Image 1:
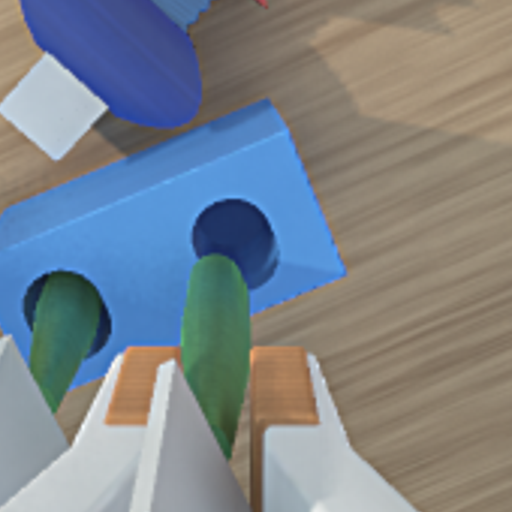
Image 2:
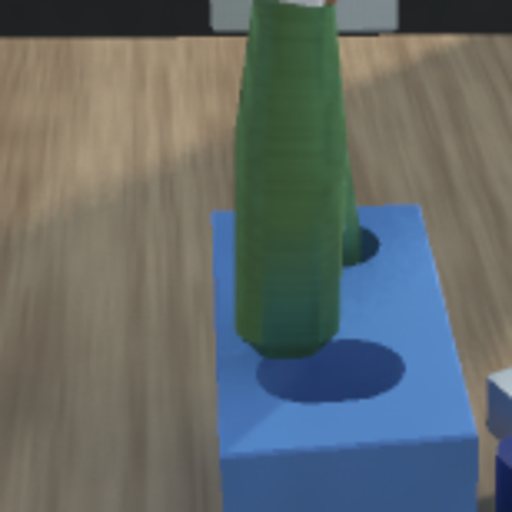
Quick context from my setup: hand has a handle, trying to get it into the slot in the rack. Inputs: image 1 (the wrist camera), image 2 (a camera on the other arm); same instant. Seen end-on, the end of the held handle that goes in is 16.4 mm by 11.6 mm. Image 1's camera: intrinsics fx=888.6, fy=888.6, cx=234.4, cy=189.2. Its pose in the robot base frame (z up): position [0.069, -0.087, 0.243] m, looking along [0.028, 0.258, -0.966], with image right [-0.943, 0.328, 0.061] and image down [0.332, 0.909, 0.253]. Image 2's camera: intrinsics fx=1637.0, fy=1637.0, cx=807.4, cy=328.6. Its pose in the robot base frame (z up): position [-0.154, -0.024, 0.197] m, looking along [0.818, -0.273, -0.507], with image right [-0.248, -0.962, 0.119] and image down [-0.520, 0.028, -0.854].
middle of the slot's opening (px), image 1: (235, 246)
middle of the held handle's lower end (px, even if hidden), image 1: (219, 282)
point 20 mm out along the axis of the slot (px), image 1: (241, 276)
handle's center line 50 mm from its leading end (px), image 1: (215, 371)
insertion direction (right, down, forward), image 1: [-0.06, -0.25, 0.97]
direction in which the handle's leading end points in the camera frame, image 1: [0.00, -0.22, 0.98]
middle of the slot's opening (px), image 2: (331, 370)
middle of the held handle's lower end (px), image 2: (287, 348)
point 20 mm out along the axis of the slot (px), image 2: (327, 262)
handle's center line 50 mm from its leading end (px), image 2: (292, 58)
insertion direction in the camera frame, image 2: [-0.12, 0.85, 0.51]
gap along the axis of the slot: 0.5 mm
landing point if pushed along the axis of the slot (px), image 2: (287, 351)
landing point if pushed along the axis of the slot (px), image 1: (219, 281)

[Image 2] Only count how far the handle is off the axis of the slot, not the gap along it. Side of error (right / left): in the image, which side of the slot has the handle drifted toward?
Left

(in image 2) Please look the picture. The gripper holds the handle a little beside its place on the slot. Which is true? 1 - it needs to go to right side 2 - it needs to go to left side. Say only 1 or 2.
1

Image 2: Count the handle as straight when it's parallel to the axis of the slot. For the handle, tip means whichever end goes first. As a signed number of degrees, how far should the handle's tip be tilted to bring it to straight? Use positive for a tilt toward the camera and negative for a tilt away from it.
-2°

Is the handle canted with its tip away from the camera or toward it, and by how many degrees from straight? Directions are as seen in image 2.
Tip toward the camera, 2°

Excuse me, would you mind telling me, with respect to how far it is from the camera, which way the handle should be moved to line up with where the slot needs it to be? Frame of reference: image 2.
Nearer the camera

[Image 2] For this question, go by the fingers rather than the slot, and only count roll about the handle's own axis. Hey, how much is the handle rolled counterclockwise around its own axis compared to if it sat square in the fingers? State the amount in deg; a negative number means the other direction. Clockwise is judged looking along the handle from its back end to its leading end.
25

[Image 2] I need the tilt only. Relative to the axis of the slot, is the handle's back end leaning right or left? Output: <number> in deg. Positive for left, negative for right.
-3

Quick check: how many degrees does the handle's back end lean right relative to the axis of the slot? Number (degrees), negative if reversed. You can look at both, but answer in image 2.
3

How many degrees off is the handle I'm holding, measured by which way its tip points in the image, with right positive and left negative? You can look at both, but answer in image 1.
3°

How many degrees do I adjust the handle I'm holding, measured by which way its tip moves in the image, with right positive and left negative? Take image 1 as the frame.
-3°

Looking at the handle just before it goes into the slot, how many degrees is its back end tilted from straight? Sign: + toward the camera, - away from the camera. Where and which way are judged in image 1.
+3°

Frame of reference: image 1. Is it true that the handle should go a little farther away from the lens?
No
